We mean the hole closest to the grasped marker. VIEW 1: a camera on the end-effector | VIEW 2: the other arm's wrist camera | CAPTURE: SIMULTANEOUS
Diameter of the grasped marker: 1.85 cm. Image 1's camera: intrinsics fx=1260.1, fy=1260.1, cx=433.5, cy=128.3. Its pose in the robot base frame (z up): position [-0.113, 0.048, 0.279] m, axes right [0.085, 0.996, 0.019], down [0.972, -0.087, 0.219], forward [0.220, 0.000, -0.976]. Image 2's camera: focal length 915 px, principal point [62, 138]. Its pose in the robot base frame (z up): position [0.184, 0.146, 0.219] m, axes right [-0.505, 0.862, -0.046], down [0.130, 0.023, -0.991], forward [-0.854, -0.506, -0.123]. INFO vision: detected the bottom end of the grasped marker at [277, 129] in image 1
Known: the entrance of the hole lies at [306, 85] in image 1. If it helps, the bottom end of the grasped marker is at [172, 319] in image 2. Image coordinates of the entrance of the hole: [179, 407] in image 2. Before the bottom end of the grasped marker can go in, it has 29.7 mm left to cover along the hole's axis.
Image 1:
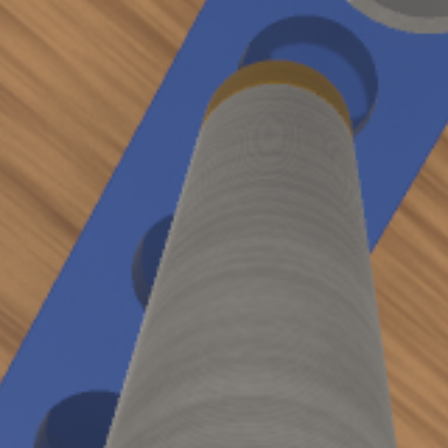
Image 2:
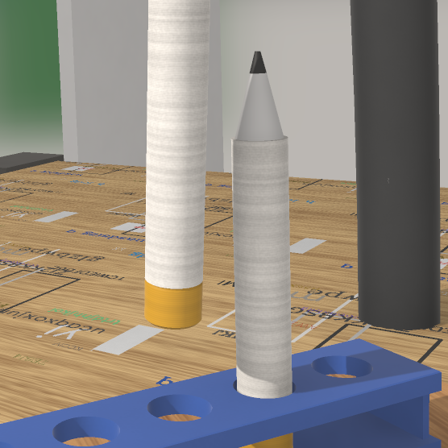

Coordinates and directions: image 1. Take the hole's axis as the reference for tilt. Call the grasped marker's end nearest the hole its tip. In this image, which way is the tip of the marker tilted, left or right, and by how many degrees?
Left, 5 degrees
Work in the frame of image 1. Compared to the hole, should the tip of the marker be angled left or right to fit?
Right.
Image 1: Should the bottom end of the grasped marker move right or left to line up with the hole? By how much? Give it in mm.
1.3 mm right
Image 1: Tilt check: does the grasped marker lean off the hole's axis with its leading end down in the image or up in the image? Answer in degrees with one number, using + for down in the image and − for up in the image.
-3
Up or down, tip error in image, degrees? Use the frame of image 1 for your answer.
Up 3°
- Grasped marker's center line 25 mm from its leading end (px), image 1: [273, 191]
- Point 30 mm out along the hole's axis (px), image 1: [288, 130]
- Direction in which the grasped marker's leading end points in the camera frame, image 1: [-0.10, -0.26, 0.96]
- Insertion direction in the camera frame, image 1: [-0.02, -0.22, 0.98]
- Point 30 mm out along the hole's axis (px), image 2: [176, 318]
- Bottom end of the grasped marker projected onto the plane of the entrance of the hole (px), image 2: [175, 406]
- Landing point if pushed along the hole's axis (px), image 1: [298, 86]
